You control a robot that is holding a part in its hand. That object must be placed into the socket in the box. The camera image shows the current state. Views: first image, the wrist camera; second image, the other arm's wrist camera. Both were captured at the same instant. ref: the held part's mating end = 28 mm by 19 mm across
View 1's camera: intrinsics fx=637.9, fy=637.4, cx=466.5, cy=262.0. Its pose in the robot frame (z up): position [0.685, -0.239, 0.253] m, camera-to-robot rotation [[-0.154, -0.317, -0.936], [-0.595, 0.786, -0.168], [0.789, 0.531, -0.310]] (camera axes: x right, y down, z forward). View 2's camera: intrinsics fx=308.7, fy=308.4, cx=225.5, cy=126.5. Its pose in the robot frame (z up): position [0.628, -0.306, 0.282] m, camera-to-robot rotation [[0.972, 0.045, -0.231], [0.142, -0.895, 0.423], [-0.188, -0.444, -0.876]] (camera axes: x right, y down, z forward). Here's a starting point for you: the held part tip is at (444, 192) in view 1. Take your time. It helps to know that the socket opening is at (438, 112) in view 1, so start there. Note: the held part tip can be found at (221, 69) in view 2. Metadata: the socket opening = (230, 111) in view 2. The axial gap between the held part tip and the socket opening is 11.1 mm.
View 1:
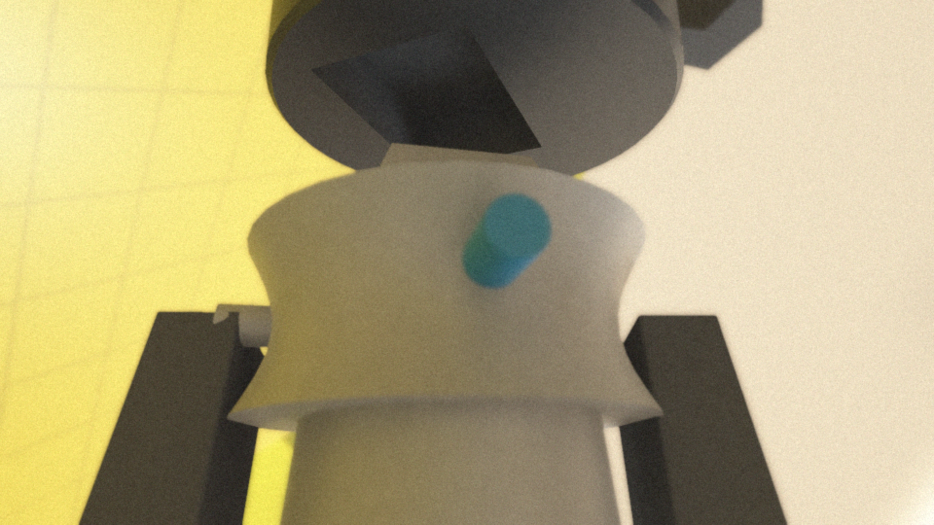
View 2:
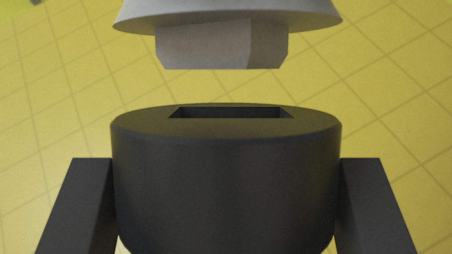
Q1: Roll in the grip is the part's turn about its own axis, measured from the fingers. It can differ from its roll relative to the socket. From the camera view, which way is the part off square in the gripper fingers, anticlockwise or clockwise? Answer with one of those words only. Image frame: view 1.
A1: clockwise
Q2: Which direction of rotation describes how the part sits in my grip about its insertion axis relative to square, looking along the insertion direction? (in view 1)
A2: Clockwise
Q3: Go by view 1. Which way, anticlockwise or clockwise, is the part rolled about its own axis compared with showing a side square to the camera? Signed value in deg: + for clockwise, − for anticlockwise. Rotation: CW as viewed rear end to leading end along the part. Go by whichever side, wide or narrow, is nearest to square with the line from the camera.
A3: 10
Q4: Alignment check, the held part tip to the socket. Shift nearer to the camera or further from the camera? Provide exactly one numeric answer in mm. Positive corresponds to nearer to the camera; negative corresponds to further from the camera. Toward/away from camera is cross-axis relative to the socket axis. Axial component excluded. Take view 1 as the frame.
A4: 2
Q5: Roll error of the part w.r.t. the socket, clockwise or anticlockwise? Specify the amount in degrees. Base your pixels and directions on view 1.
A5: clockwise, 35°
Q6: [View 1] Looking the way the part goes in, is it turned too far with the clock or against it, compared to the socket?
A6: With it
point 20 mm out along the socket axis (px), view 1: (436, 249)
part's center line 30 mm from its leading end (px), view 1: (443, 422)
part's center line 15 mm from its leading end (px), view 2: (221, 7)
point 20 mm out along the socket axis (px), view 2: (230, 33)
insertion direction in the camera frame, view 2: [0.00, 0.98, 0.19]
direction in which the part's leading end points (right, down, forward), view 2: [0.01, 0.98, 0.19]
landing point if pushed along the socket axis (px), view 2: (222, 111)
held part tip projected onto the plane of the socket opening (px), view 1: (445, 120)
